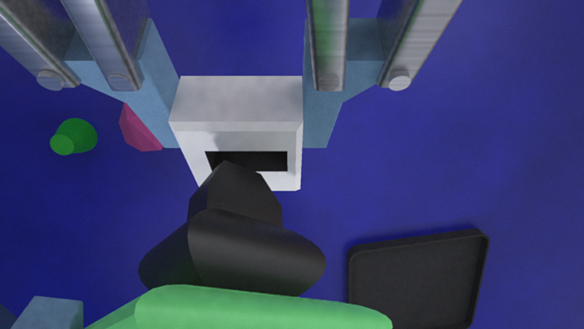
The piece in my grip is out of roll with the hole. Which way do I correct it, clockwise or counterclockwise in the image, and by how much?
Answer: Counterclockwise, by 41°.

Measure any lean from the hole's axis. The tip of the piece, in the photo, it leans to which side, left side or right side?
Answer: left

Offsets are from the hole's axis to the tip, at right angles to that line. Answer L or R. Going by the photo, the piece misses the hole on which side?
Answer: L

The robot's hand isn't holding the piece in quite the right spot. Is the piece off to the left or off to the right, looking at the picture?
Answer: It's off to the left.
